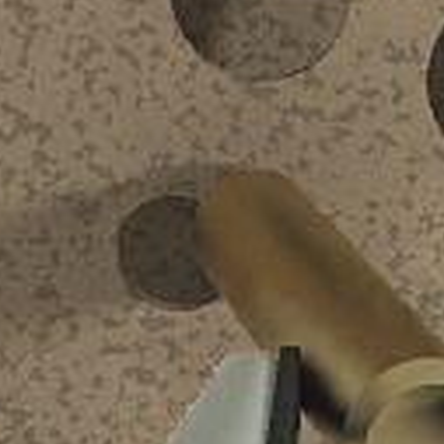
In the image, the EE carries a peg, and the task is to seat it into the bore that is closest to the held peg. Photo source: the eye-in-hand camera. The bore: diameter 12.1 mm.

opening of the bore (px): [177, 254]
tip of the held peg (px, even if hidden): [248, 222]
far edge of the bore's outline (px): [161, 309]
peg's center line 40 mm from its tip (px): [404, 416]
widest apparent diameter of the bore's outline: 126 px
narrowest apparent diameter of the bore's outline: 115 px
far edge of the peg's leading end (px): [237, 266]
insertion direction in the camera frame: [0.00, -0.30, 0.95]
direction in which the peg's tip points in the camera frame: [-0.36, -0.30, 0.89]
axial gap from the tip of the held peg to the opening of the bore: 3 mm
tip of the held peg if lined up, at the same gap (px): [172, 267]
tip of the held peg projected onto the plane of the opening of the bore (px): [251, 210]
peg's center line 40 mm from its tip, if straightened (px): [201, 426]

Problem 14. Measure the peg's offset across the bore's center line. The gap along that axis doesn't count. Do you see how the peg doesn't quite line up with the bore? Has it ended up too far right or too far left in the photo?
It's ended up too far right.

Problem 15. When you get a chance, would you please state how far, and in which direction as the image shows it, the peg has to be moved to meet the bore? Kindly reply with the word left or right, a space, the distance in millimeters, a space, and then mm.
left 6 mm

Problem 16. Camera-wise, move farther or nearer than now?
Farther

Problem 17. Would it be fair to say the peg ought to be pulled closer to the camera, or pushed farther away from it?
pushed

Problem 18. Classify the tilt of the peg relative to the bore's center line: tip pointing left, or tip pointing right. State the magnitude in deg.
left, 20 degrees

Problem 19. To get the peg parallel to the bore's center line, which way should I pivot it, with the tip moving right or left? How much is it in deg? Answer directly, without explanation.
right, 20 degrees
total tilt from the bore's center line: 21 degrees
